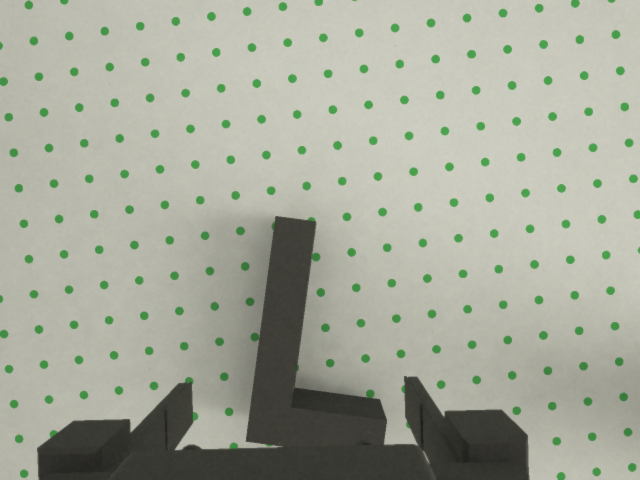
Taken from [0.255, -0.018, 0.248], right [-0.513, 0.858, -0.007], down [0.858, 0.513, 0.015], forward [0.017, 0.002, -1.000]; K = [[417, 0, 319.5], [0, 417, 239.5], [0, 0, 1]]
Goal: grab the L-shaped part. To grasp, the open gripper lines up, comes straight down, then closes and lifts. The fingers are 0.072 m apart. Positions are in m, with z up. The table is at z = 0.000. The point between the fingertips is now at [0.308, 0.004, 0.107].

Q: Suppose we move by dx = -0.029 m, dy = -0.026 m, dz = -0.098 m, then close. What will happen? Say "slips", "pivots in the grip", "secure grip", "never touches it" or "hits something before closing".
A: secure grip

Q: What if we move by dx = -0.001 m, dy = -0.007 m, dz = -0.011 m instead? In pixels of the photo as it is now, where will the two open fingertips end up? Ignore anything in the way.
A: [186, 376] and [383, 371]
